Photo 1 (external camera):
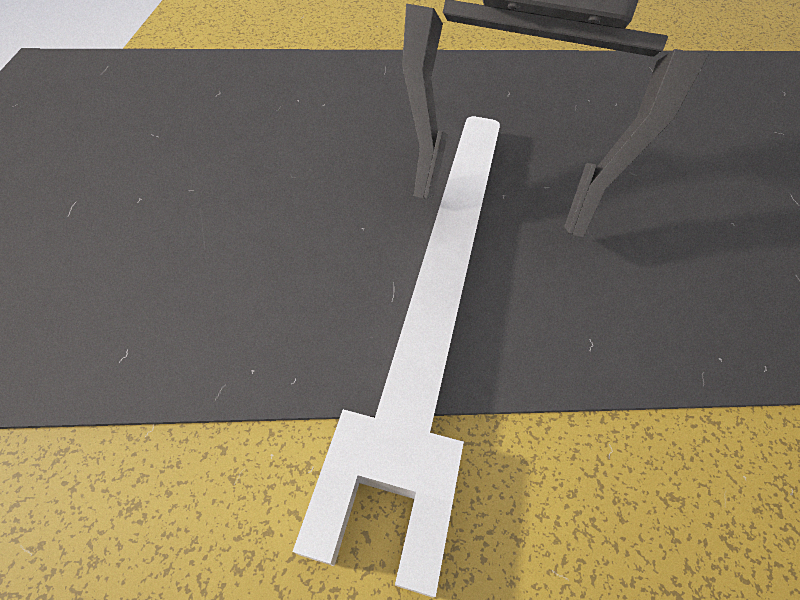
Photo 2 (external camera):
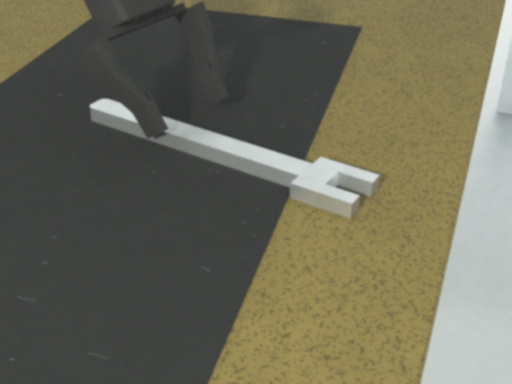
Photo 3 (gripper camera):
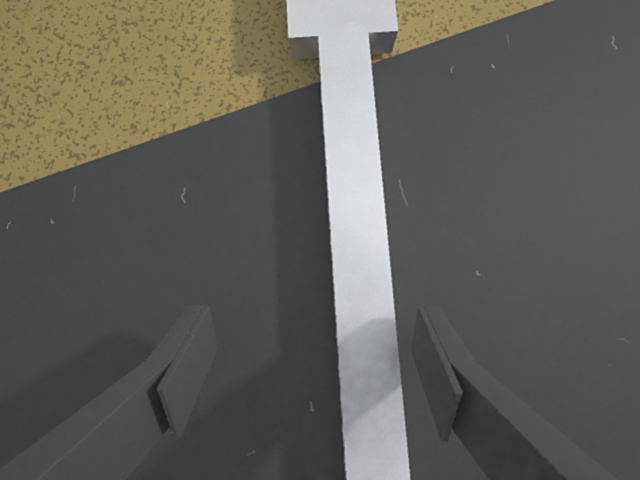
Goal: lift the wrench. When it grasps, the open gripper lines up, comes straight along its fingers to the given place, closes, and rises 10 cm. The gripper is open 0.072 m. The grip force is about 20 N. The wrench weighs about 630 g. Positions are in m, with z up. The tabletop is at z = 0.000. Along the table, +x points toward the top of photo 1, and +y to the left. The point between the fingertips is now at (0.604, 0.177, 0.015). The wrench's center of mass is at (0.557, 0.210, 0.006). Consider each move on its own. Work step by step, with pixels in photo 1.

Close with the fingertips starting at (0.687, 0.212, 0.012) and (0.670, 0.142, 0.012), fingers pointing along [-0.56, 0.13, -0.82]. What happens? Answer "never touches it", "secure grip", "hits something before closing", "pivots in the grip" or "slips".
Open fingertips: (424, 125) and (538, 143)
Their height above the table: 0.012 m
Way in: clear.
The fingers overlap it by 0.008 m from their tips.
Width at the pads: 0.021 m
Once gripped, the pads press on it head-on.
Weight: about 630 g
Center of mass: (437, 295)
That's more twist than the pads can resist.
Answer: pivots in the grip

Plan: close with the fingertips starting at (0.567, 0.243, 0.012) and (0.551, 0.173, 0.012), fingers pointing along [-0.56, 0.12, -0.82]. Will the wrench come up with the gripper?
Open fingertips: (367, 271) and (518, 300)
Their height above the table: 0.012 m
Way in: clear.
The fingers overlap it by 0.008 m from their tips.
Width at the pads: 0.021 m
Once gripped, the pads press on it head-on.
Weight: about 630 g
Center of mass: (437, 295)
The pads can hold that.
Answer: Yes
